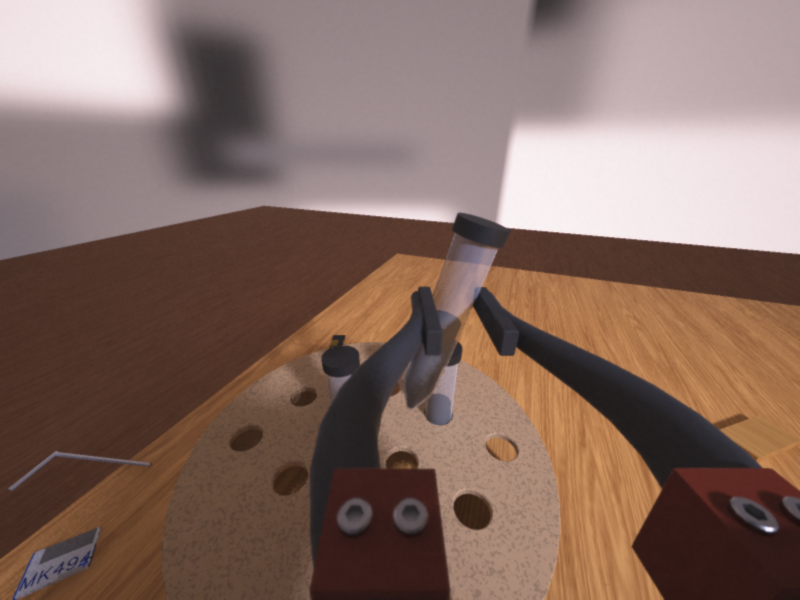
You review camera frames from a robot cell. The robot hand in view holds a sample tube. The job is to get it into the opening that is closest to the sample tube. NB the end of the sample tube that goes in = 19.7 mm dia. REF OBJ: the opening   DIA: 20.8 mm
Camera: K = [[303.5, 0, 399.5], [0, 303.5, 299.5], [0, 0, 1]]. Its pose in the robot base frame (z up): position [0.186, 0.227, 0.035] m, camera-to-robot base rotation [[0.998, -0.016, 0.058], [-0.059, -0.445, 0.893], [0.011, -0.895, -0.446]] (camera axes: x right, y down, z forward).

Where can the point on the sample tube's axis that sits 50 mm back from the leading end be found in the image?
(438, 336)

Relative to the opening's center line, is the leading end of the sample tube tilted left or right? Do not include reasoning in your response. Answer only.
Left

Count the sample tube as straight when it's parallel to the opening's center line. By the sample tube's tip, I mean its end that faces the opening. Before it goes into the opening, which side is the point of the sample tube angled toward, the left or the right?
It's angled toward the left.

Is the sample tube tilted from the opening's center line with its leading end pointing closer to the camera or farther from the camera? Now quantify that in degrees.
Closer, 1°

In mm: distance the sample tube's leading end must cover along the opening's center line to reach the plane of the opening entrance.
44.9 mm

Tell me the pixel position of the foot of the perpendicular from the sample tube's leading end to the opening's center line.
(402, 409)

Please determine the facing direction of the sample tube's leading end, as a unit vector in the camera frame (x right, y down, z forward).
[-0.27, 0.86, 0.42]

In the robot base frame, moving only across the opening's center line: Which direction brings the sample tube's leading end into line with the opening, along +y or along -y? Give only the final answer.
-y

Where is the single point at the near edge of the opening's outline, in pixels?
(400, 476)

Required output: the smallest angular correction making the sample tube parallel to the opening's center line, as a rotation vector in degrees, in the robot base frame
[-1, -15, 0]

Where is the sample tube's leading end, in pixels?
(410, 406)

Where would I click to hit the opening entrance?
(401, 461)

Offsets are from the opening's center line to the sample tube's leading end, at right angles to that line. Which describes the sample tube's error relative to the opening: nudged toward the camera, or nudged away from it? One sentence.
It's nudged away from the camera.

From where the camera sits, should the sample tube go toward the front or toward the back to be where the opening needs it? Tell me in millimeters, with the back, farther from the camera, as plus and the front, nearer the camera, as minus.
-2.3 mm

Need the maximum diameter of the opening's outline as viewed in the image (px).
32 px

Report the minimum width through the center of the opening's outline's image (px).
30 px
